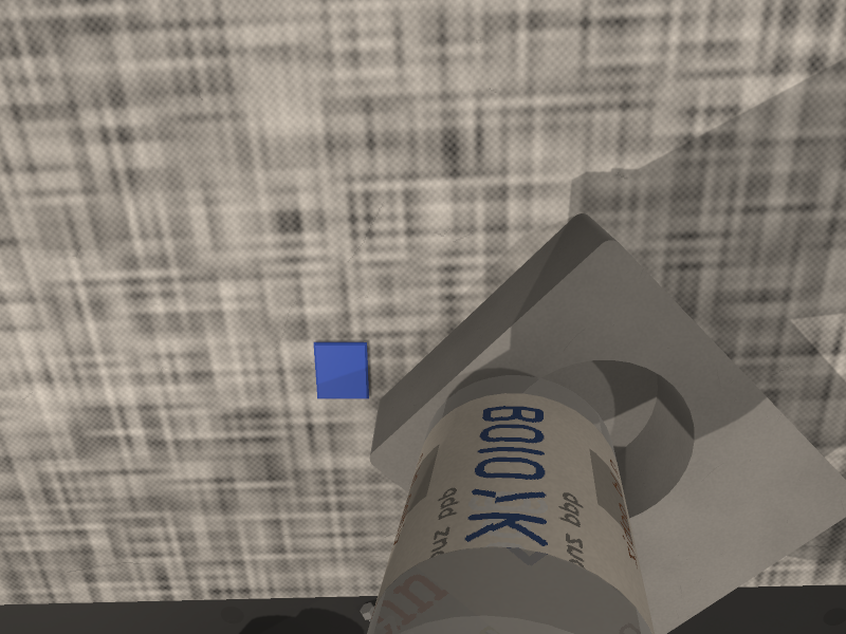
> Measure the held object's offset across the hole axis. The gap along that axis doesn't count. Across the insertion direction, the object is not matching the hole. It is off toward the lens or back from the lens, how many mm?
Toward the lens, 8.9 mm.
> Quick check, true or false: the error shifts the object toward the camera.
True
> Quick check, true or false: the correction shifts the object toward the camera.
False
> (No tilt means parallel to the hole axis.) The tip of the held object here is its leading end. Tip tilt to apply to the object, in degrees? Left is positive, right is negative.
+8°
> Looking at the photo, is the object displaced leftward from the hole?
Yes
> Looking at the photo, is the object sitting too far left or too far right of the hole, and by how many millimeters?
Too far left, 18.7 mm
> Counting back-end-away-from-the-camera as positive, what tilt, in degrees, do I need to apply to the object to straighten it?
3 degrees
